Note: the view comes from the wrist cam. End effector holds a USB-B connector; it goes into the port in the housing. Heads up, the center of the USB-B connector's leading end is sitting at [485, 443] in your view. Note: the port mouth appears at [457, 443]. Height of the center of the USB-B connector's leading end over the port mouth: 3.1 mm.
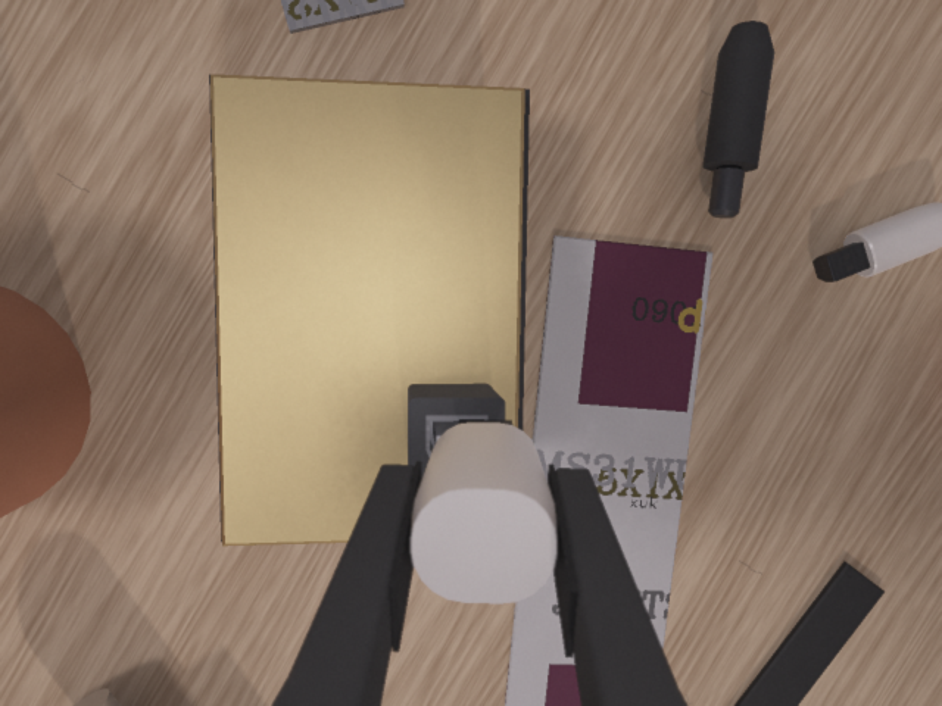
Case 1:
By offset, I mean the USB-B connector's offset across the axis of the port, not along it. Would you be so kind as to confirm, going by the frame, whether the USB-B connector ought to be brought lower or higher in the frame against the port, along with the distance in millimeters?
Lower, 0.8 mm

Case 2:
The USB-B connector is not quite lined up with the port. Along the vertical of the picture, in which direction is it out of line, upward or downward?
Upward

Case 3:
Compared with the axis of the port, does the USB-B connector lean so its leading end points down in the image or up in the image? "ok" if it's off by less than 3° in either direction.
ok

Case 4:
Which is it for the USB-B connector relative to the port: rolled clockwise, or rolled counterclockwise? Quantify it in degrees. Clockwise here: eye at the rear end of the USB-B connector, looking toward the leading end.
0°

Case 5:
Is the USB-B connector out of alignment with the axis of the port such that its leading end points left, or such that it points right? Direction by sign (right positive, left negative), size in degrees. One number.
8

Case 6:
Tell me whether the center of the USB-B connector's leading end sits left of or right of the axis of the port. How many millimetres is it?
Right, 4.0 mm

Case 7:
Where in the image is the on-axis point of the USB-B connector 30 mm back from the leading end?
[484, 511]

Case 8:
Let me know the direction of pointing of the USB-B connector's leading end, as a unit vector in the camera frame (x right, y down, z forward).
[0.04, -0.09, 1.00]

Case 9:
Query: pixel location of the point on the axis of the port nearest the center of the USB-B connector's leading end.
[458, 448]

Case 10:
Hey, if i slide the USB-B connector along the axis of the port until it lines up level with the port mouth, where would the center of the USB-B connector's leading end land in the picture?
[482, 438]
